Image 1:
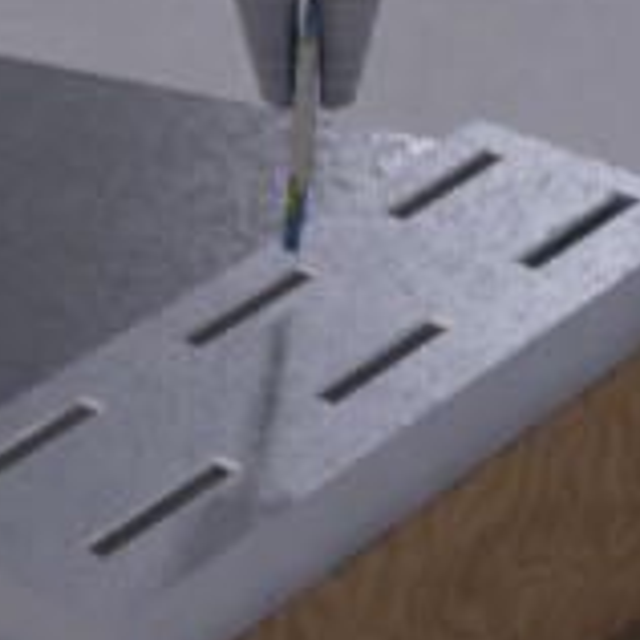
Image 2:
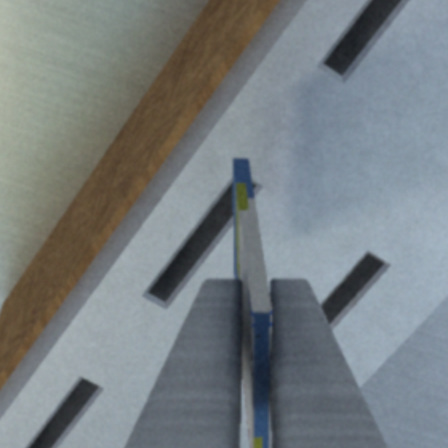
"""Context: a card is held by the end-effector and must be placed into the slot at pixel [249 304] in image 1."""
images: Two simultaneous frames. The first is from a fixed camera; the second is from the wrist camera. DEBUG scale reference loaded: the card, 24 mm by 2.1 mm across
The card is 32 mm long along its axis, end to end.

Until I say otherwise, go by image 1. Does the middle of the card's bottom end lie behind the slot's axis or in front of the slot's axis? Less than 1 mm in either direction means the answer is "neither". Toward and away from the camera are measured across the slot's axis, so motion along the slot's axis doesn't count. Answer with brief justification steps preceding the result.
Image 1: leading end at (297, 207), slot at (249, 304)
Image 2: leading end at (241, 234), slot at (200, 243)
Let g be the gap along the axis, d the offset away from image 1's camera, and s the offset to the right in image 1
s ≈ 7.1 mm
In image 1 it looks 13.5 mm out along the axis: 0.86 g + 0.5 d = 13.5
In image 2 it looks -1.7 mm out along the axis: 0.53 g - 0.83 d - 0.17 s = -1.7
Solving: g = 11.2 mm, d = 7.7 mm
Answer: behind
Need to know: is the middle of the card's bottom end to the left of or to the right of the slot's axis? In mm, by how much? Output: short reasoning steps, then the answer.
Leading end at (297, 207), slot at (249, 304)
Gap along the axis ≈ 11.2 mm
Pushed straight in, it lands at (299, 276)
Its miss has a component of 50.5 px to the right
Scale that way ≈ 7.09 px/mm
Offset = 50.5 / 7.09 = 7.1 mm
Answer: 7.1 mm right
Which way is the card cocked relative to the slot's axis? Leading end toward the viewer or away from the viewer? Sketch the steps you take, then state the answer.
If it were straight, the card would be seen about 61° from end-on
It's seen about 58° from end-on
Its tail end leans 61 - 58 = 3° toward the viewer, so its leading end points away from the viewer
Answer: away
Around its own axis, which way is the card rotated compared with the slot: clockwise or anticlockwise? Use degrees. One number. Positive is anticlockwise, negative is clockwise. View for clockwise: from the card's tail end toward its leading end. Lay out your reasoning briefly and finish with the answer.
Across its leading end, its midline runs from (290, 206) to (305, 207)
Matched to the slot, that would run from (292, 204) to (303, 209)
So it's rolled about 35° anticlockwise
Answer: 35
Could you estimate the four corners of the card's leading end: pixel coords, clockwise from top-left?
(297, 162), (312, 163), (298, 253), (283, 252)
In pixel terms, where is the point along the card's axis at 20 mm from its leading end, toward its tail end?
(307, 84)
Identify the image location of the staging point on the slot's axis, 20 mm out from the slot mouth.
(246, 178)
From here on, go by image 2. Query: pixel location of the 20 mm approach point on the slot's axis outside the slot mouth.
(193, 321)
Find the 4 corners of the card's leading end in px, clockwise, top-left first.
(232, 157), (248, 157), (248, 303), (234, 304)
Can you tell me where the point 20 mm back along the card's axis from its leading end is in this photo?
(252, 327)
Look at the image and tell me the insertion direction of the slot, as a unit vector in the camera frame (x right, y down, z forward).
[0.00, -0.53, 0.85]
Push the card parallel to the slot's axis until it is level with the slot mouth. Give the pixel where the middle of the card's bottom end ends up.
(242, 194)
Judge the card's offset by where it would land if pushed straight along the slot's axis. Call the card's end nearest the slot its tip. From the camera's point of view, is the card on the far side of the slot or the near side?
The near side
